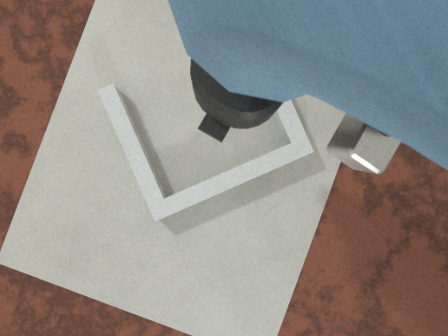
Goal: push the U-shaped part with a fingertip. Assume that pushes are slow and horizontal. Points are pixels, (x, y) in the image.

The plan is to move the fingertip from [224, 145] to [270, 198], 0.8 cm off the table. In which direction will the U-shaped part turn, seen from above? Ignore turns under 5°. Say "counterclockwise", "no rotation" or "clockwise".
no rotation
